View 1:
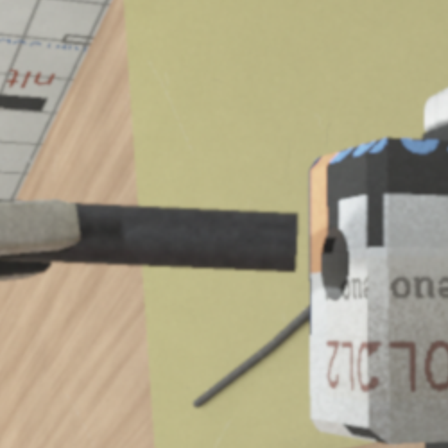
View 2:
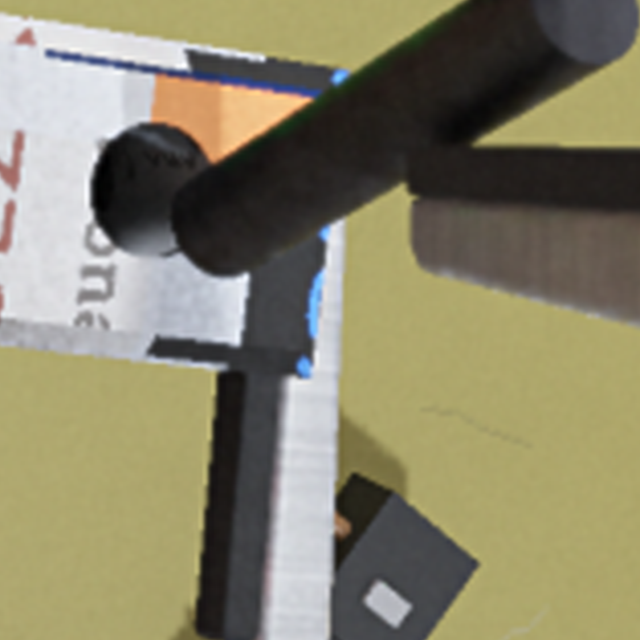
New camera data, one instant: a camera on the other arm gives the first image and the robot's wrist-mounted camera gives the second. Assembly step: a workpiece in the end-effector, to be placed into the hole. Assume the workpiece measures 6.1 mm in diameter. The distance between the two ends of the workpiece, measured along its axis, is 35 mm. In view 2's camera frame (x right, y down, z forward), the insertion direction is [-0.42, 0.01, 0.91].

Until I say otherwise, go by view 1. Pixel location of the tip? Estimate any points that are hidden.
(296, 242)

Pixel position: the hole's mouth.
(334, 264)

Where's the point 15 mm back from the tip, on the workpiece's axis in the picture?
(148, 236)

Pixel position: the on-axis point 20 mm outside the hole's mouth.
(147, 262)

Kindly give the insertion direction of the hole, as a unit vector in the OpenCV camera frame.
[0.91, 0.00, 0.41]

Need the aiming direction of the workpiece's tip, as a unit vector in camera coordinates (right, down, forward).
[1.00, 0.04, 0.08]

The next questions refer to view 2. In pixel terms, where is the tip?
(219, 225)

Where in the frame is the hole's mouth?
(153, 190)

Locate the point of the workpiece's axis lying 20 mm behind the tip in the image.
(413, 106)

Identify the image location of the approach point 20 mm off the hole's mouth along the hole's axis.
(312, 202)

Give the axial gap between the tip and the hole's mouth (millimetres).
5

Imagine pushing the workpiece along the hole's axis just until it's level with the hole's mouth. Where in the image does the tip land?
(183, 222)

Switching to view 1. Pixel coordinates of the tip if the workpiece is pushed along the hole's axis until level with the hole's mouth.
(340, 243)

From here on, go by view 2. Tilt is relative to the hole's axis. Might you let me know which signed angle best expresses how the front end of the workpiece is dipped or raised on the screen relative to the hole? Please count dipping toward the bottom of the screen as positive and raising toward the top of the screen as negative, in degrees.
+20°

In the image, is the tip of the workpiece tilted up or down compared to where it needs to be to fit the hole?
down

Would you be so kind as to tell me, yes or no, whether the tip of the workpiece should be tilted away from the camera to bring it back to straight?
Yes

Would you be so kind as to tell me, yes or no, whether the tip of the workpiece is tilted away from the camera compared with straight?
No

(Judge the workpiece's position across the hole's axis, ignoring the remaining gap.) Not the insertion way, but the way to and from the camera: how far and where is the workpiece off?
2 mm too far from the camera

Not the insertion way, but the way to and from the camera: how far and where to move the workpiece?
2 mm closer to the camera

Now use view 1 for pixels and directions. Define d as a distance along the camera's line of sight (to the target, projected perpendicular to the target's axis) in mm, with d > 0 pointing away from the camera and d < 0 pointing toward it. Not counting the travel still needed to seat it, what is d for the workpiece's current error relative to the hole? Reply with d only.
-1

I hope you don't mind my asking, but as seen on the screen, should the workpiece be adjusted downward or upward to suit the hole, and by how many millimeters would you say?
Downward, 2 mm
